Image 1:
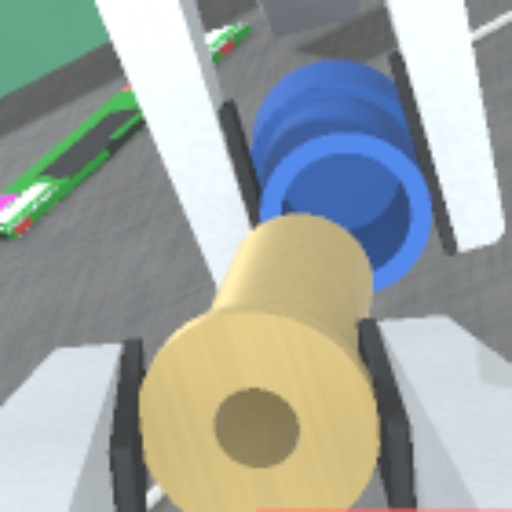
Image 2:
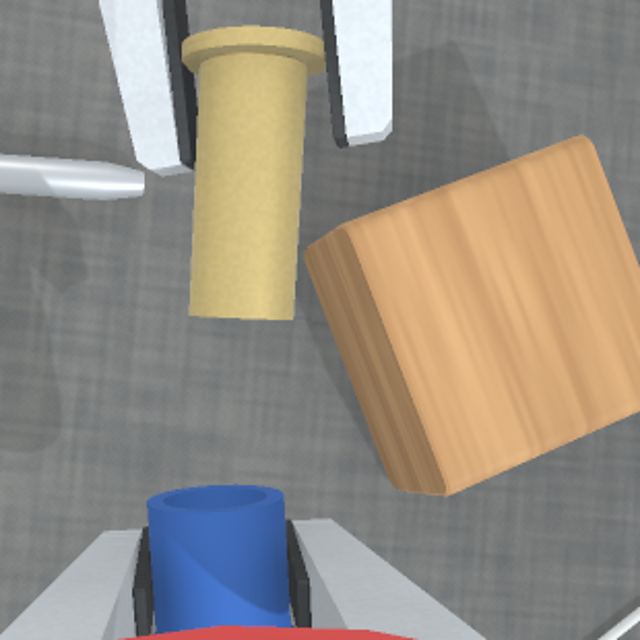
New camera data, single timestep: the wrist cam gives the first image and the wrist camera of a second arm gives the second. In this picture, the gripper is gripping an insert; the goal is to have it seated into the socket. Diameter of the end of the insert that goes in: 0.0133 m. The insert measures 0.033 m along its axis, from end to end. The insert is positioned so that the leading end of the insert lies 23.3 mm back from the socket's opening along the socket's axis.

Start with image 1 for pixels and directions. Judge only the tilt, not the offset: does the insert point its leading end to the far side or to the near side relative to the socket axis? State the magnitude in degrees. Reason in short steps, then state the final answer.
Leading end at [300, 282]
30 mm back along its center line: [261, 412]
If it were straight, that would be at [305, 407]
The difference has a component of 2.7 px to the far side
At about 12.6 px/mm, that's 2.7 / 12.6 = 0.2 mm
Its back end leans asin(0.2 / 30) = 0° that way
Final answer: 0°

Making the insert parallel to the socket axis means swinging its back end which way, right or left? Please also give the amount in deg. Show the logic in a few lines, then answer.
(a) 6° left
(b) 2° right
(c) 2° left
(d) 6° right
Leading end at [300, 282]
30 mm back along its center line: [261, 412]
If it were straight, that would be at [305, 407]
The difference has a component of 43.9 px left
At about 13.45 px/mm, that's 43.9 / 13.45 = 3.3 mm
Its back end leans asin(3.3 / 30) = 6° that way, so its leading end points right
Final answer: d
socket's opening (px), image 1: [345, 215]
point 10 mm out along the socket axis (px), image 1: [349, 242]
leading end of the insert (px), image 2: [241, 317]
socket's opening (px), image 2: [215, 497]
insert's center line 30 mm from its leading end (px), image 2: [253, 73]
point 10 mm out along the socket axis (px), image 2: [210, 422]
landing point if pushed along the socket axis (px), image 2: [251, 497]
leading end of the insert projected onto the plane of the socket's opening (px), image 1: [298, 214]

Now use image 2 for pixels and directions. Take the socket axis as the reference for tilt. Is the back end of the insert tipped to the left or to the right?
right

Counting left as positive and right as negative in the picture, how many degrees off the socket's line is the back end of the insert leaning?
-6°
